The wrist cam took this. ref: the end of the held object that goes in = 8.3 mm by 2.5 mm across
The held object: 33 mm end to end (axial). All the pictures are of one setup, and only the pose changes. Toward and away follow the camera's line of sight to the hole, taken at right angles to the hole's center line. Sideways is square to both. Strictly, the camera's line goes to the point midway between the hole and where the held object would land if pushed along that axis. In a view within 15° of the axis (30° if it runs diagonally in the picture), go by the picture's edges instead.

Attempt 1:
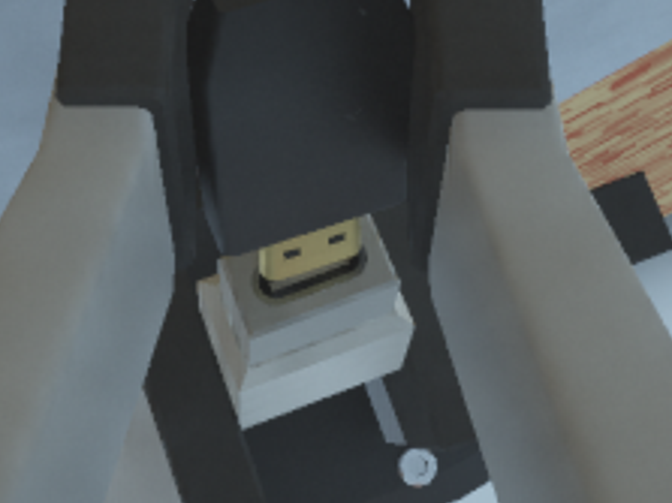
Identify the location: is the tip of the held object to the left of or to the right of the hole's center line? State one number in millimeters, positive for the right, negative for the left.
0
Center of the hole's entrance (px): [309, 269]
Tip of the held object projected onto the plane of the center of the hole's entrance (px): [308, 269]

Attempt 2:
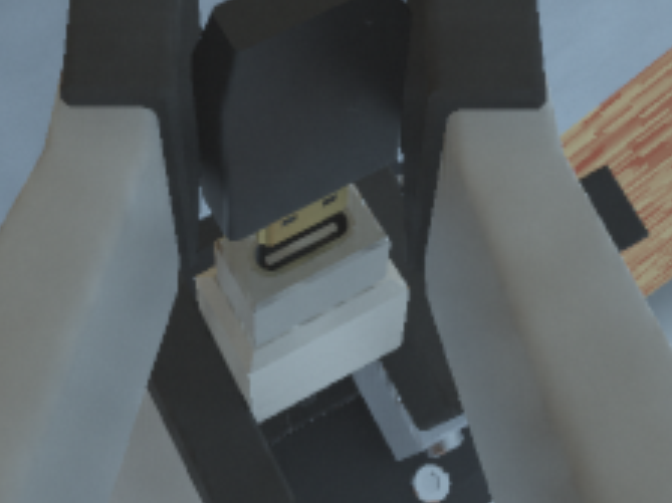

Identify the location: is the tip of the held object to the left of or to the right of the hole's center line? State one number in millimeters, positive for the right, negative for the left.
0
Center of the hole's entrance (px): [301, 239]
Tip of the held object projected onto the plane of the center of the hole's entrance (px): [301, 240]

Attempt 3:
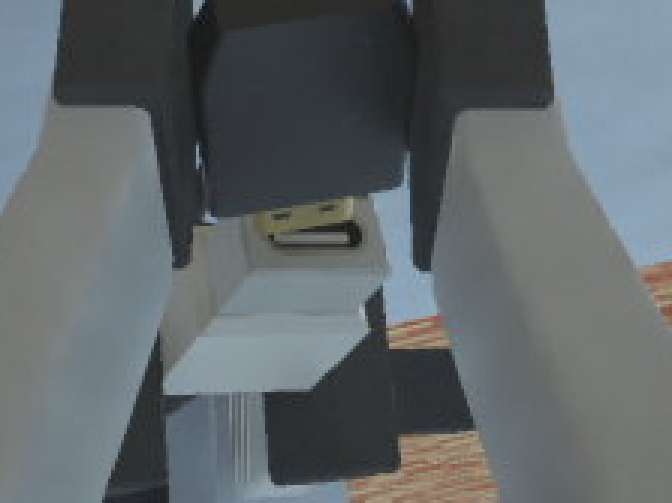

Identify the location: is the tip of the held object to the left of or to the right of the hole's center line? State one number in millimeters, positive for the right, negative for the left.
-2
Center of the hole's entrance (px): [315, 233]
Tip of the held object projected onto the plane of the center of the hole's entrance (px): [285, 234]

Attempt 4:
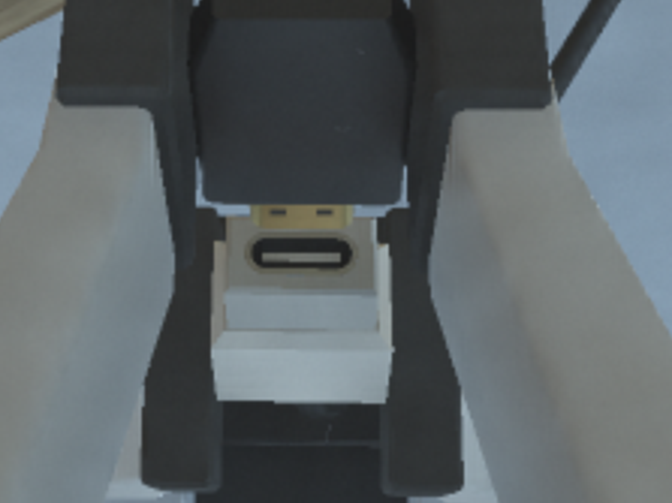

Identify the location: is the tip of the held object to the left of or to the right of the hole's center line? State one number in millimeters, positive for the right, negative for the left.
0
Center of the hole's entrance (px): [301, 253]
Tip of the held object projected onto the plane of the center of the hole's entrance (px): [301, 253]

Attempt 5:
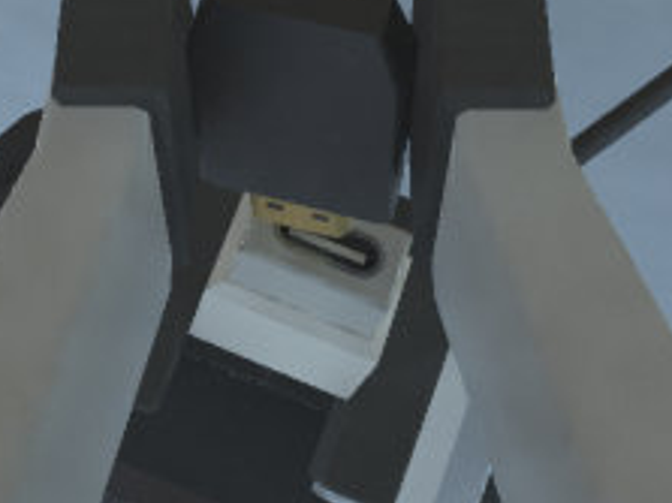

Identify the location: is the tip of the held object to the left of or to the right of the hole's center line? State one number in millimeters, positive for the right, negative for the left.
-3
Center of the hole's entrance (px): [328, 241]
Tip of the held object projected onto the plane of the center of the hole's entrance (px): [295, 226]

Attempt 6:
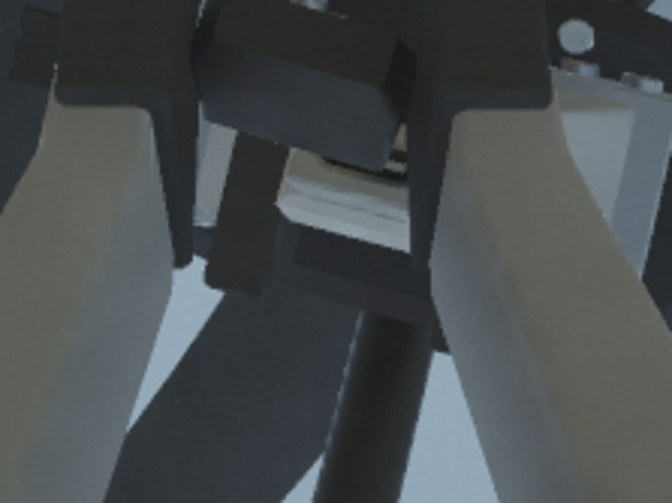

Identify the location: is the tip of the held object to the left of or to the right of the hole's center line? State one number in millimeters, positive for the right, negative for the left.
-5
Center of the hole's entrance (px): [367, 158]
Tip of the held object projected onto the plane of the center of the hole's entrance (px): [305, 146]

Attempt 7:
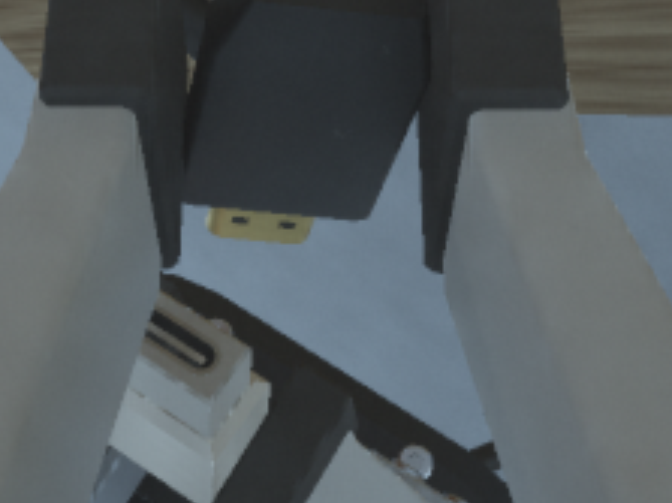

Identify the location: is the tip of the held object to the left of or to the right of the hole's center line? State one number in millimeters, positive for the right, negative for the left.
7
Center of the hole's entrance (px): [175, 339]
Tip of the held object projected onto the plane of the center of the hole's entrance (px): [247, 382]

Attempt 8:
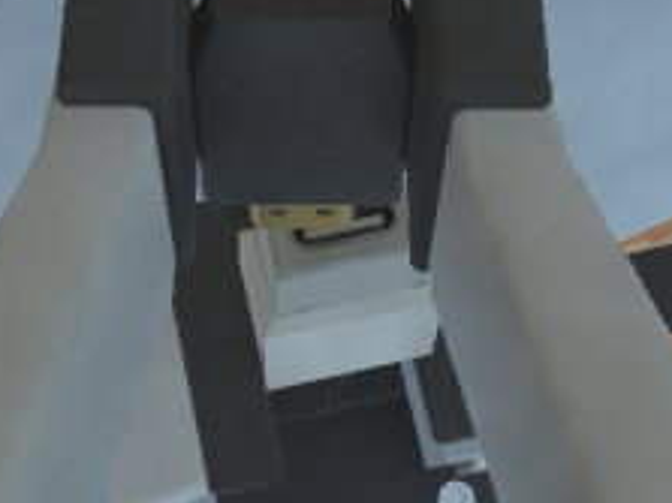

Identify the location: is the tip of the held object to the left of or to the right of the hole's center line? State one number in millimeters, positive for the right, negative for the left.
-3
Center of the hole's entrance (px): [344, 222]
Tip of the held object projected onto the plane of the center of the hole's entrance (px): [300, 230]
